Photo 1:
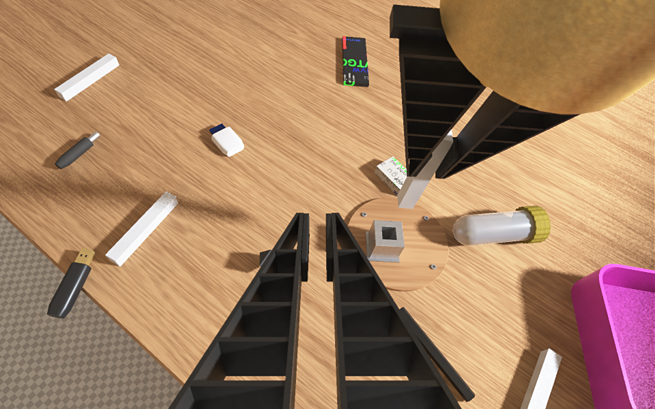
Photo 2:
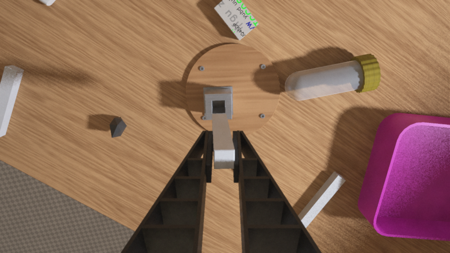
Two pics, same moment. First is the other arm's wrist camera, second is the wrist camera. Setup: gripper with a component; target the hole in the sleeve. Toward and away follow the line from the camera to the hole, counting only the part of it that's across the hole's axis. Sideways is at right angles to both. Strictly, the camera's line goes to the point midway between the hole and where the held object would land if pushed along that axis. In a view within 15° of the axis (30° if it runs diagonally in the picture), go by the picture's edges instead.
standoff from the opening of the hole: 43.2 mm
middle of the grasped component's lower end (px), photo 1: (404, 202)
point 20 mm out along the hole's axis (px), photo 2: (218, 112)
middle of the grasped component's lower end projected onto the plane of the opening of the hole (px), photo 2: (218, 106)
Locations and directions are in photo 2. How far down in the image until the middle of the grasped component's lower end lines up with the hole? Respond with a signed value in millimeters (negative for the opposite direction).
0.4
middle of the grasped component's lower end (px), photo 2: (219, 120)
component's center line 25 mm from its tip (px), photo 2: (220, 131)
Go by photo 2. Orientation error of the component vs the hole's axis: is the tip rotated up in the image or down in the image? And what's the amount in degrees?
up, 0.1°
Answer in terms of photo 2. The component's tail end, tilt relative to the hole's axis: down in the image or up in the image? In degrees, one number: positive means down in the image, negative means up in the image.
0.1
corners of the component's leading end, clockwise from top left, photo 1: (397, 195), (411, 196), (412, 209), (398, 207)
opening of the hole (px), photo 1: (389, 233)
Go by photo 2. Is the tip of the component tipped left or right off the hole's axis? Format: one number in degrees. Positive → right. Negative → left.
-1.6
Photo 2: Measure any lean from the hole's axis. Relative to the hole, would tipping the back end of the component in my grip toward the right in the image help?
No
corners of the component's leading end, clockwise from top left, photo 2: (212, 113), (226, 113), (226, 127), (212, 127)
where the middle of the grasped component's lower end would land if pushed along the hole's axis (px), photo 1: (389, 232)
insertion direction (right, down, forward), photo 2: [-0.03, -0.29, 0.96]
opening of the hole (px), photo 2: (218, 107)
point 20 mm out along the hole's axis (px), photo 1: (395, 220)
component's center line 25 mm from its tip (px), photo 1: (416, 180)
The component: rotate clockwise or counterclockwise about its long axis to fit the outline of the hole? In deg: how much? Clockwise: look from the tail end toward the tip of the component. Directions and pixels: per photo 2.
counterclockwise, 1.6°
